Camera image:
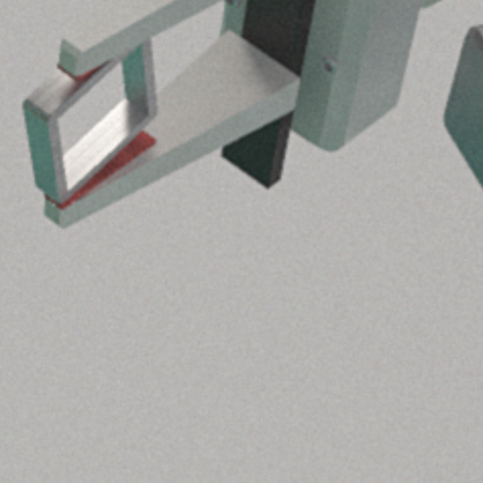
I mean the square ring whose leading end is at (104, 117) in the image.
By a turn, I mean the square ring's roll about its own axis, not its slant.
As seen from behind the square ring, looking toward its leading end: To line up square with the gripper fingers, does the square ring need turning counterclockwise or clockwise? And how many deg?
13.4° counterclockwise
